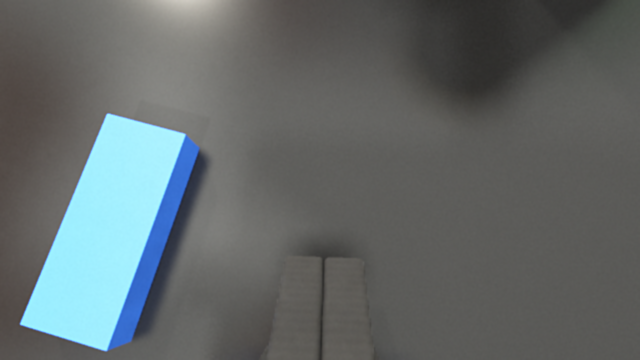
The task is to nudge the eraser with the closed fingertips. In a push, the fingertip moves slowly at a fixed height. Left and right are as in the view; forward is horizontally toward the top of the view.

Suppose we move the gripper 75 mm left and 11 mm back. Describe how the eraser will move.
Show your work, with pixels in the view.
The push goes from [323, 282] to [25, 325].
In the view, it goes mostly left.
The center of mass is at [119, 227].
The push's line passes below the center of mass.
Pushing left, below the center of mass, turns it clockwise.
Answer: It slides, and turns clockwise by about 45° (seen from above).

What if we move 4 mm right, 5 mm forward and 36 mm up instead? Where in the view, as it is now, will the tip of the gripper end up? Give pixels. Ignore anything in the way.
[349, 262]
